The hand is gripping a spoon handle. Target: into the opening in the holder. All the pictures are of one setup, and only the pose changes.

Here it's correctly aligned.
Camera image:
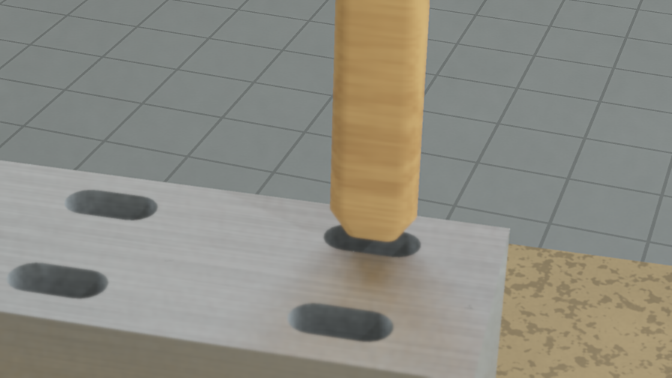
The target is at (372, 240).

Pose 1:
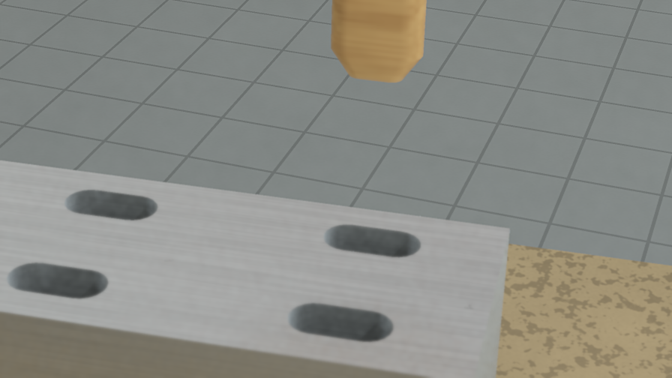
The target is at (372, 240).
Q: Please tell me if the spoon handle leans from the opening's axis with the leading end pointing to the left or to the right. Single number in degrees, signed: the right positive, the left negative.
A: -0.1

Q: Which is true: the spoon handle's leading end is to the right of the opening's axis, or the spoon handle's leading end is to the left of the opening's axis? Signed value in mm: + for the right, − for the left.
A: -0.5

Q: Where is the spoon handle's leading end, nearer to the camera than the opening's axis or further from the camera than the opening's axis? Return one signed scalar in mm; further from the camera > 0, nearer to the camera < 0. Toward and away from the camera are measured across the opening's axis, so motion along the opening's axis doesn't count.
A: 0.0

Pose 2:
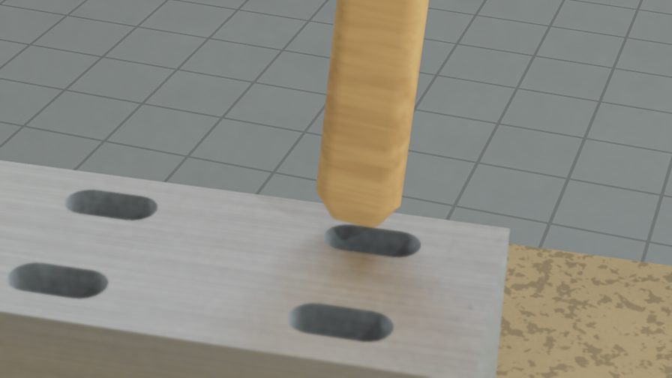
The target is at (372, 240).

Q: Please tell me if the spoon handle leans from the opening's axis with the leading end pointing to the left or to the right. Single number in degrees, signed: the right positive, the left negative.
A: -4.4

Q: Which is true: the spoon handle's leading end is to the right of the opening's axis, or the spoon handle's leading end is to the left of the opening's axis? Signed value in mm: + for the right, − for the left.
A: -2.7

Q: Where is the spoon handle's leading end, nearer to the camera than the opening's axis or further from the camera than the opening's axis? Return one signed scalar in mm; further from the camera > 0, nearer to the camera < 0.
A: 3.3

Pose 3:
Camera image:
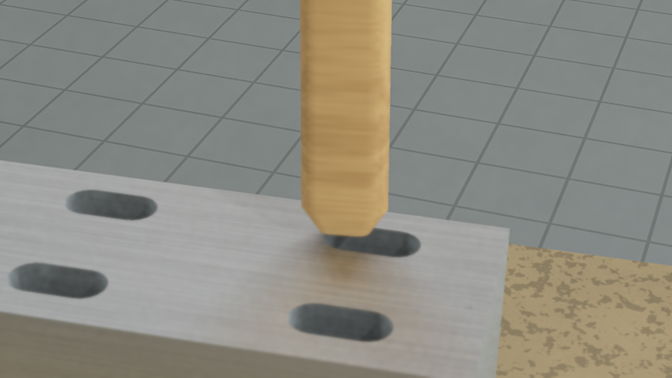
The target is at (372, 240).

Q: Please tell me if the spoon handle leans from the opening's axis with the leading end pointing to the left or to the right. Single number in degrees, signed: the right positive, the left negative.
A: 1.5

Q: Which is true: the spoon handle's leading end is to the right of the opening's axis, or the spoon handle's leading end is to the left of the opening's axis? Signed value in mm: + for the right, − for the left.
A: -4.4

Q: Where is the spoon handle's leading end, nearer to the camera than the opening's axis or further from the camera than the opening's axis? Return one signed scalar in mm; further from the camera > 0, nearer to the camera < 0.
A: 1.0

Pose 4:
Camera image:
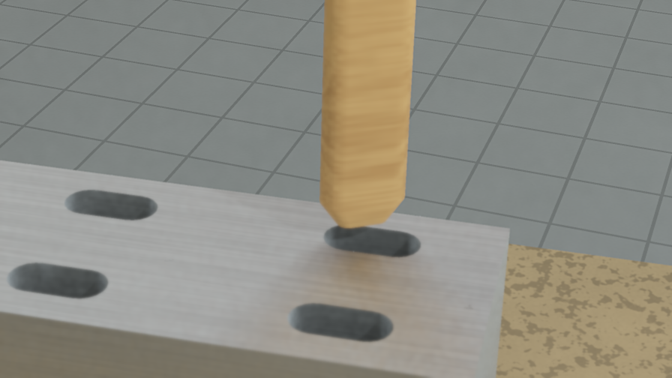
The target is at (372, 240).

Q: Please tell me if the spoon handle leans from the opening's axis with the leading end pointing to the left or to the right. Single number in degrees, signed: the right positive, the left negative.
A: -0.1

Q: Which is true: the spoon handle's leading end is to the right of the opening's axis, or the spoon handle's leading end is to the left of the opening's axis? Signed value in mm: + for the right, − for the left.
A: -1.8

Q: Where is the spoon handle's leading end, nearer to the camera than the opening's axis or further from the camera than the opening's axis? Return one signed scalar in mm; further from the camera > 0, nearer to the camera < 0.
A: 2.2

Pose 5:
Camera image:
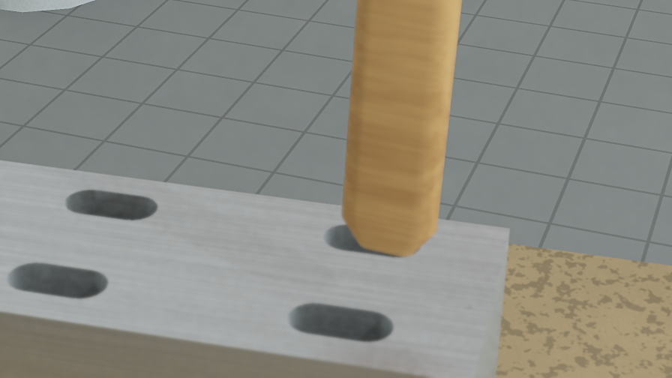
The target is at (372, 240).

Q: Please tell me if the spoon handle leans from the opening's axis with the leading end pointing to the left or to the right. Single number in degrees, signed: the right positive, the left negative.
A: -2.0

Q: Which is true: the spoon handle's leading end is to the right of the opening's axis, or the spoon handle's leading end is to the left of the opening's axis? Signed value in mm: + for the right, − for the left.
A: 2.2

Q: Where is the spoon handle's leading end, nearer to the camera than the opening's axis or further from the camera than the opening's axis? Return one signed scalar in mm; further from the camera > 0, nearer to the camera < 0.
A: -20.7

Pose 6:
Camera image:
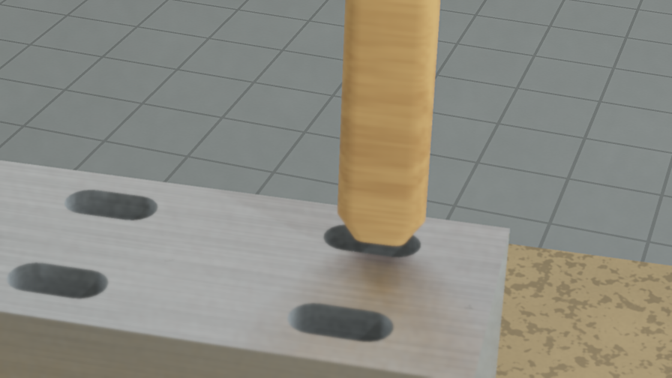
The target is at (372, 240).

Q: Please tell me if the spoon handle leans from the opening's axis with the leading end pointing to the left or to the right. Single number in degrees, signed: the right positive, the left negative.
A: -0.3

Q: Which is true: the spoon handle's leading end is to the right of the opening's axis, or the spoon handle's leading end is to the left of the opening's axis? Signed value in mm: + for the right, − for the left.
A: 1.2

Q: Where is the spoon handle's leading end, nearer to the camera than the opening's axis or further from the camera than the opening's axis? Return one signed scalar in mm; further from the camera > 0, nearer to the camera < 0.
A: -2.4
